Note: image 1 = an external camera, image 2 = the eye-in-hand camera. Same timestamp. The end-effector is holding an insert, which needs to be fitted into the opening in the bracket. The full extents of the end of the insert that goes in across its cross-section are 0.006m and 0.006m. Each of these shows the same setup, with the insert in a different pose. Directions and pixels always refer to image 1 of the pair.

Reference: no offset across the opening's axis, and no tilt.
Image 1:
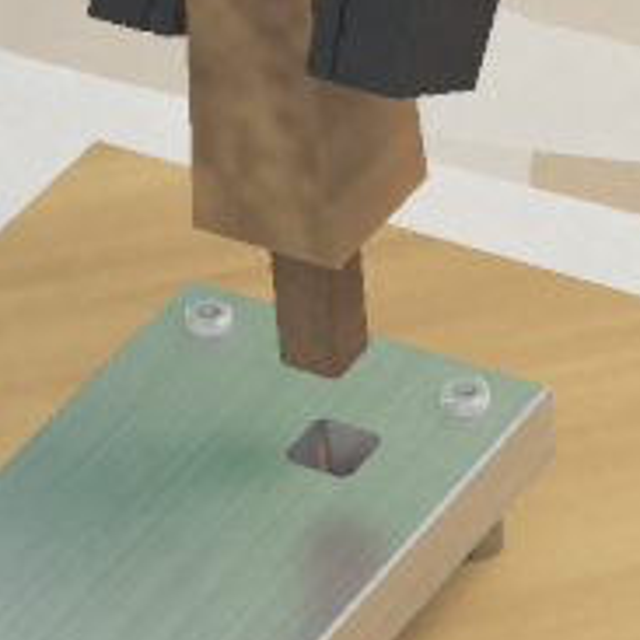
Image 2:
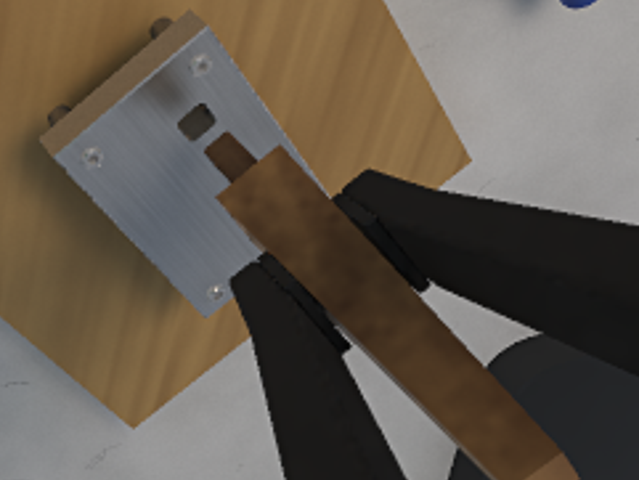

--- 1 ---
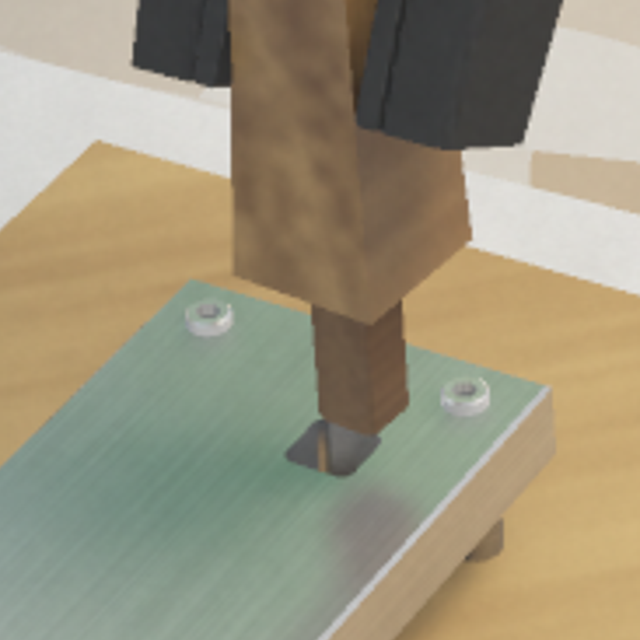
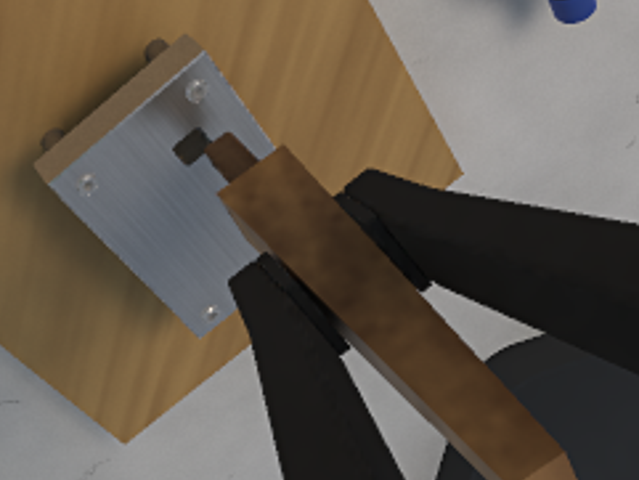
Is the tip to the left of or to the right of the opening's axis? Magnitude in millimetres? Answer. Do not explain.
2.9 mm right
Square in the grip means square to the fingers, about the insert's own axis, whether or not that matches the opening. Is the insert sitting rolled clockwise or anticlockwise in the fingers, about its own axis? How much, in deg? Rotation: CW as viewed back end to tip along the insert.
4.6 deg clockwise
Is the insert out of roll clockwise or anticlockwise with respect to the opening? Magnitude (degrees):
4.6 deg clockwise
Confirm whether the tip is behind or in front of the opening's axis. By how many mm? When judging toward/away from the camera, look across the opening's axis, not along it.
2.1 mm in front
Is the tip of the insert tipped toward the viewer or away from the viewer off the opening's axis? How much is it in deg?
1.6 deg toward
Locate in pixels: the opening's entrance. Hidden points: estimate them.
(333, 447)
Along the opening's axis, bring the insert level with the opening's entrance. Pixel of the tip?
(368, 460)

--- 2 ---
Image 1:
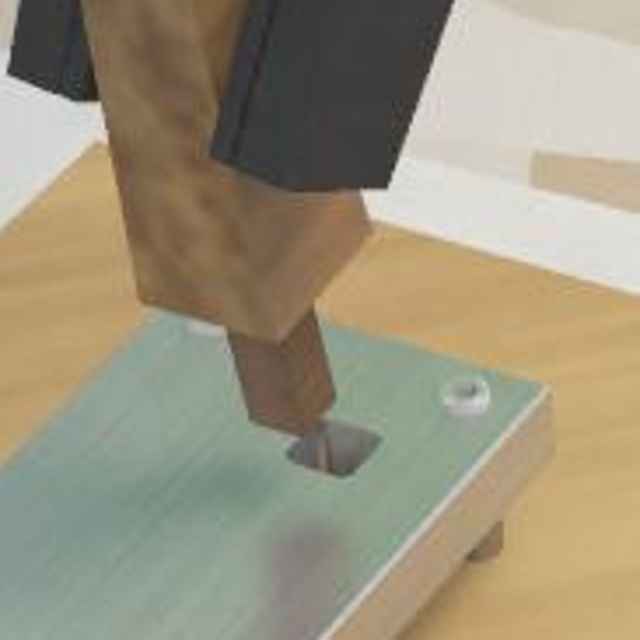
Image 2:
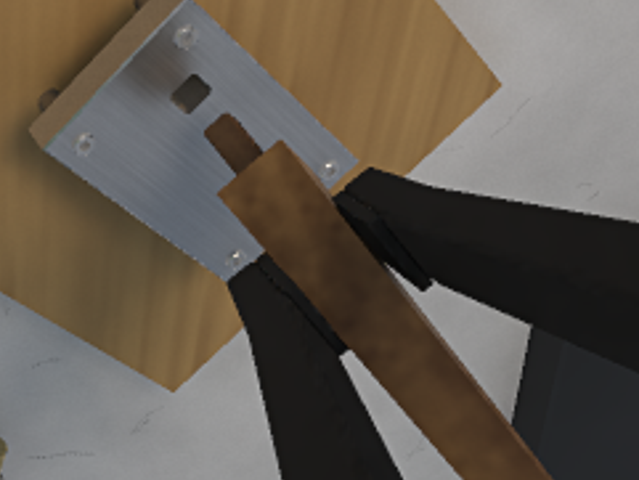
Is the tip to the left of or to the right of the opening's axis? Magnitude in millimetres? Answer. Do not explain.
3.1 mm left
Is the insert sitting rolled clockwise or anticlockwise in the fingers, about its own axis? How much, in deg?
6.2 deg anticlockwise
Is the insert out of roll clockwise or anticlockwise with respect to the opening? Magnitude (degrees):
2.2 deg clockwise
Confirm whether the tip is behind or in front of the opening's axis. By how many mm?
3.7 mm in front
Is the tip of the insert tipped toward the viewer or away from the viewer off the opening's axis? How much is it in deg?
3.5 deg away
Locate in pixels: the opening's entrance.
(333, 447)
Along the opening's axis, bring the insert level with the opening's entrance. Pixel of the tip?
(300, 476)

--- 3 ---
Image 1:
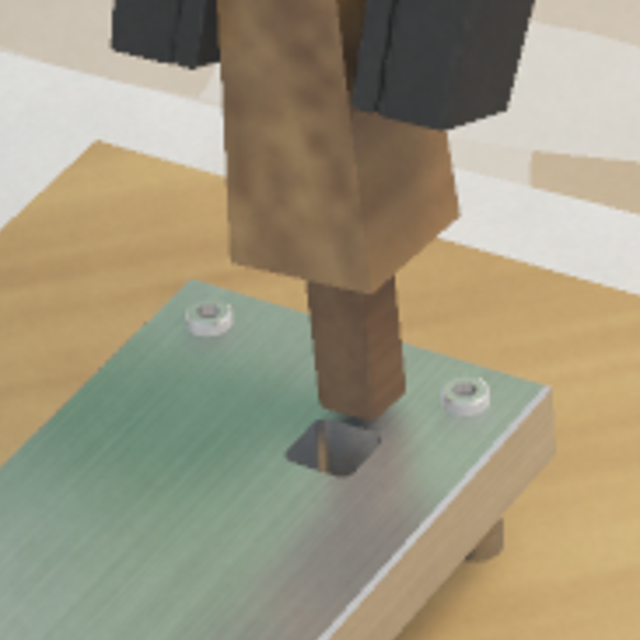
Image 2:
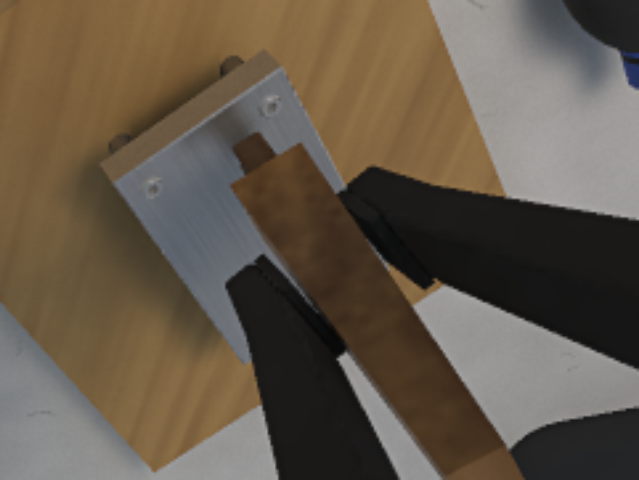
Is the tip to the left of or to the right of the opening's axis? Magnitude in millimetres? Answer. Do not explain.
3.0 mm right
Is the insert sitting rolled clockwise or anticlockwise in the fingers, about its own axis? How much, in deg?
5.7 deg clockwise
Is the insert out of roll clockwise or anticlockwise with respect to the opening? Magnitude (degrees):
0.3 deg clockwise
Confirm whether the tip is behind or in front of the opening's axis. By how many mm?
4.7 mm behind
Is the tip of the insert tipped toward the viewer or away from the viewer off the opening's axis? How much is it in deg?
6.8 deg toward
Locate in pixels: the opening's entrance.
(333, 447)
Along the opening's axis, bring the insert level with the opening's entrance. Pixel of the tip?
(364, 412)
